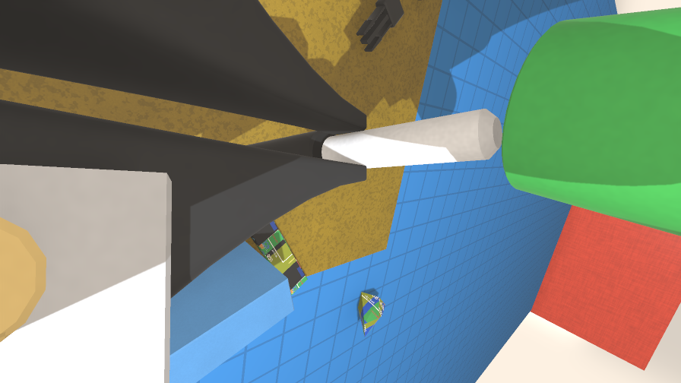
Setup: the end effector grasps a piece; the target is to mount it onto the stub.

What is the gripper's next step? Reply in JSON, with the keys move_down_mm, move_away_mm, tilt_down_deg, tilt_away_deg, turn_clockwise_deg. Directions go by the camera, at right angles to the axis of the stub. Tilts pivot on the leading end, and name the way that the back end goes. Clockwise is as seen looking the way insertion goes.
{"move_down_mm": 1.7, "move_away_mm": 3.2, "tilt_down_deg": -16, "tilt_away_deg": 13, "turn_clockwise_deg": 0}
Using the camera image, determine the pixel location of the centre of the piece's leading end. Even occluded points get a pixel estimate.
[544, 112]
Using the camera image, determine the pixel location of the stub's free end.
[497, 132]
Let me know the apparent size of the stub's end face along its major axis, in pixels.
31
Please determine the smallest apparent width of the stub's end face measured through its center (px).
9
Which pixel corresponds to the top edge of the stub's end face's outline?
[496, 117]
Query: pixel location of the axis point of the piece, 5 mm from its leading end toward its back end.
[597, 117]
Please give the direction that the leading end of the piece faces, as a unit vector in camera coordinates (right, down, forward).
[-0.59, -0.29, 0.75]
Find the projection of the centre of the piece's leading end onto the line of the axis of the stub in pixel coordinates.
[550, 126]
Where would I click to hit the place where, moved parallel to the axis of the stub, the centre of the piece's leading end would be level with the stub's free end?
[489, 120]
